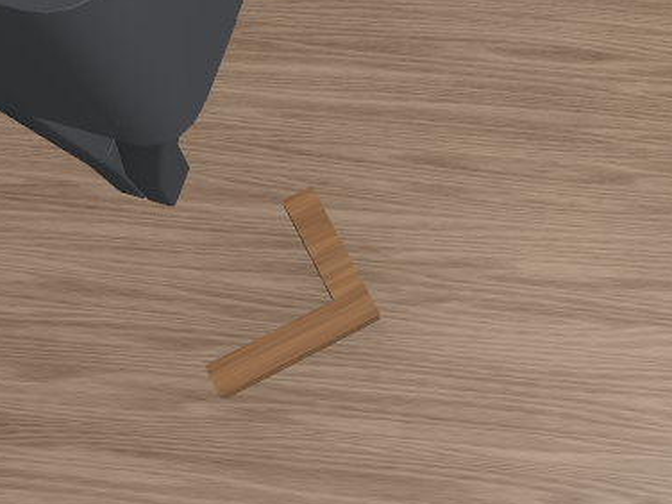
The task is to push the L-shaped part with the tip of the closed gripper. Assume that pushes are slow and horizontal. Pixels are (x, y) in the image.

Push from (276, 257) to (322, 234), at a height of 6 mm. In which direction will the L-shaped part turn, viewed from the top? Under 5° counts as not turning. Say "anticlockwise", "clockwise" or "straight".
clockwise
